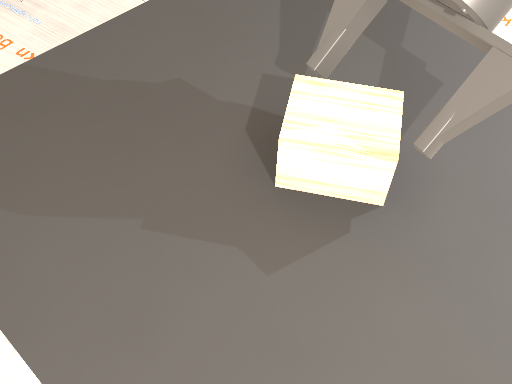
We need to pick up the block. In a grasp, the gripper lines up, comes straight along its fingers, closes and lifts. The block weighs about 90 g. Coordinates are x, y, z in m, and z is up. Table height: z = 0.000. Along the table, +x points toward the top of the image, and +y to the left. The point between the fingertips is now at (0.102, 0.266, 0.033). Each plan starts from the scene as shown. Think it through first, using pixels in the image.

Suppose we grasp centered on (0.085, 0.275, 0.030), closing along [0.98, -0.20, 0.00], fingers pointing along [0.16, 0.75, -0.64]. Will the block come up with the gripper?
Open fingertips: (346, 185) and (359, 90)
Their height above the table: 0.030 m
Way in: clear.
The fingers overlap it by 0.027 m from their tips.
Width at the pads: 0.054 m
Once gripped, the pads press on it head-on.
Weight: about 90 g
Center of mass: (338, 139)
The pads can hold that.
Answer: Yes

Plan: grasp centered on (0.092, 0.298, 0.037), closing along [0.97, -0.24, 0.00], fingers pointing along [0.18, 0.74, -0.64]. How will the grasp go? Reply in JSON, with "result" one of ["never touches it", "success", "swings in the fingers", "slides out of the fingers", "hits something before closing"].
Open fingertips: (300, 165) and (324, 73)
Their height above the table: 0.037 m
Way in: clear.
The fingers overlap it by 0.018 m from their tips.
Width at the pads: 0.054 m
Once gripped, the pads press on it head-on.
Weight: about 90 g
Center of mass: (338, 139)
The pads can hold that.
Answer: {"result": "success"}
